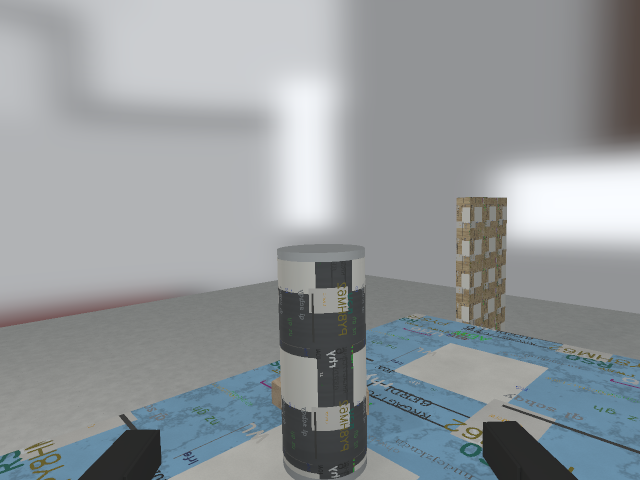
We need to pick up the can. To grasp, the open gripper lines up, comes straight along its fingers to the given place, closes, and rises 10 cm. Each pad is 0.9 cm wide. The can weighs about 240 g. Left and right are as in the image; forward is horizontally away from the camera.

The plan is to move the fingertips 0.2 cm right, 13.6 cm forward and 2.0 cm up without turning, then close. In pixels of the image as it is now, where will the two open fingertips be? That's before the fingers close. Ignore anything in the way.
(254, 276) and (392, 273)

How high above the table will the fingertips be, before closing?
11.9 cm

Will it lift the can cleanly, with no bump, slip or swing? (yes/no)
yes
